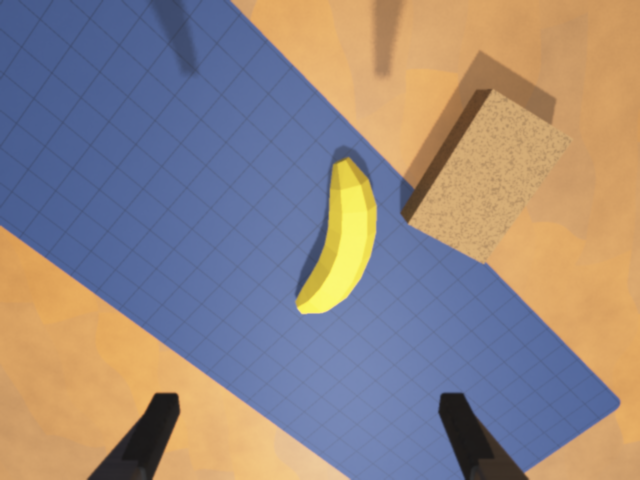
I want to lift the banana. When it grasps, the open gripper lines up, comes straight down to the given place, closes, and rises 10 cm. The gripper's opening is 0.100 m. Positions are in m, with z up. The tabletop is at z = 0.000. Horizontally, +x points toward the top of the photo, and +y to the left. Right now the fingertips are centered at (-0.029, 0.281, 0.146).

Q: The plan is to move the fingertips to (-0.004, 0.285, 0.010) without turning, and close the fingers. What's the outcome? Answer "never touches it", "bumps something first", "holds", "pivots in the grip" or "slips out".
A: holds

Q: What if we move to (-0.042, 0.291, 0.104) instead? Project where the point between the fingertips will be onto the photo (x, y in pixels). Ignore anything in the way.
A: (290, 363)

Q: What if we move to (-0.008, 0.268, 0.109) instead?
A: (339, 309)

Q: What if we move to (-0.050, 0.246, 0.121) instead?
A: (386, 400)

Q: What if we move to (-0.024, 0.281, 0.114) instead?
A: (310, 344)
